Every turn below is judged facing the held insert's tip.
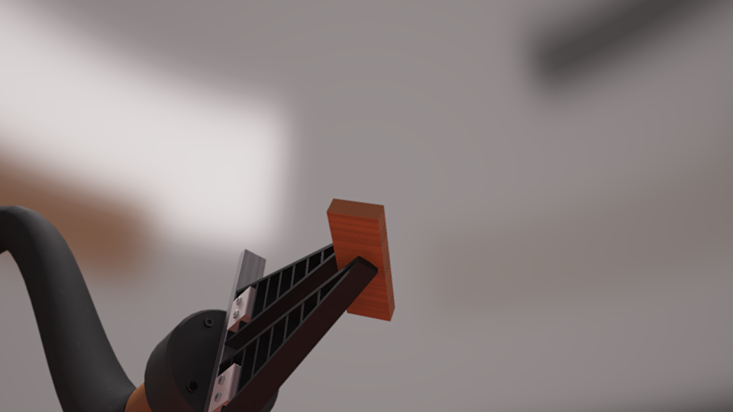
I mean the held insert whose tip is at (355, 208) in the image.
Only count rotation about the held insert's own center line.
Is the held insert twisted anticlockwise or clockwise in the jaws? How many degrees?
17° clockwise
